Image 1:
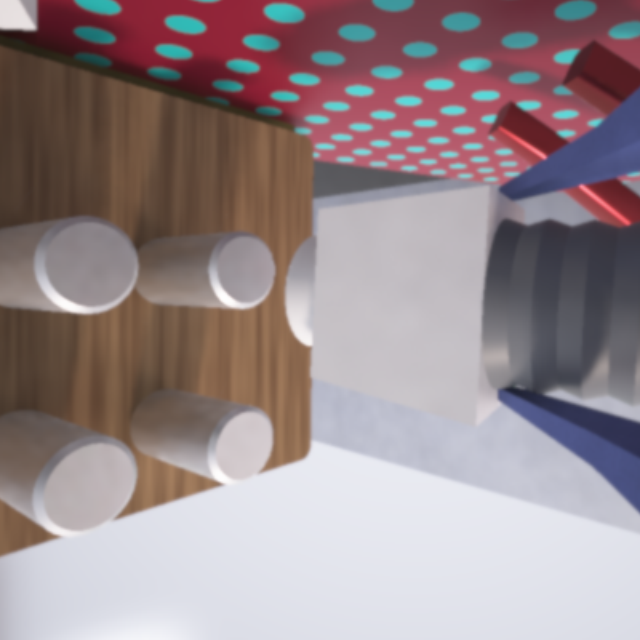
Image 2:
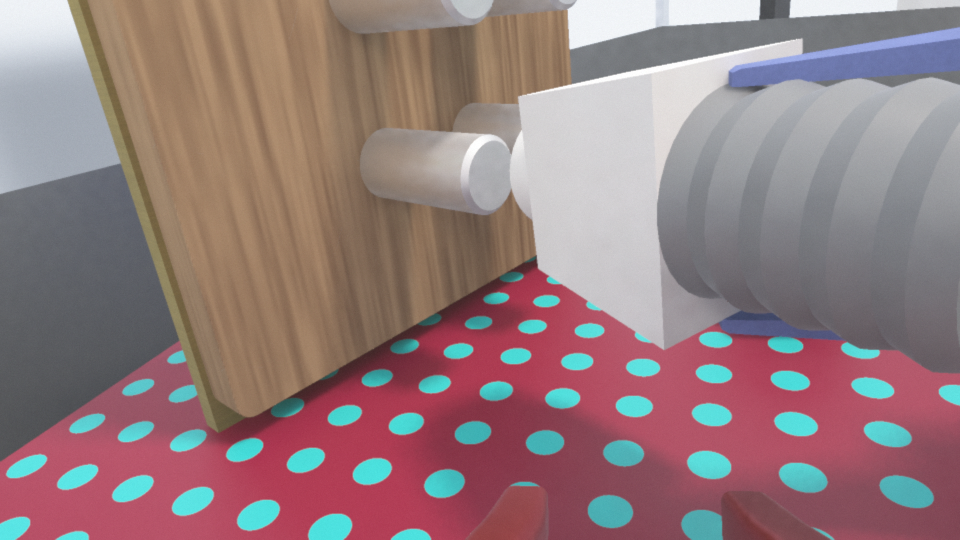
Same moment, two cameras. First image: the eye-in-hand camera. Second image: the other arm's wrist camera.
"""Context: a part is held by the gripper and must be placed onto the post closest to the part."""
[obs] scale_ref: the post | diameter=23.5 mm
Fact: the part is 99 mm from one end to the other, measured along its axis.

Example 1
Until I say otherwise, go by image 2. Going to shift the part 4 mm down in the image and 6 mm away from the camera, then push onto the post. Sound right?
Not yet. Tilt the part's rear end 2° up in the image and 16° away from the camera, pivoting on its leading end. Then make that move, and slide it straight on.
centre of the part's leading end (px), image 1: [316, 290]
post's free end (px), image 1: [246, 270]
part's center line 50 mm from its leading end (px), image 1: [491, 302]
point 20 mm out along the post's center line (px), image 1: [290, 269]
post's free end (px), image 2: [492, 175]
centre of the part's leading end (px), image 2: [558, 166]
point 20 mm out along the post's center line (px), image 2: [547, 182]
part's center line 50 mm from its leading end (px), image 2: [720, 191]
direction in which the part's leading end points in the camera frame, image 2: [-0.54, -0.23, 0.81]
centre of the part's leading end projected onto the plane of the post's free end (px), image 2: [481, 159]
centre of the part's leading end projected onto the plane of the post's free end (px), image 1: [256, 289]
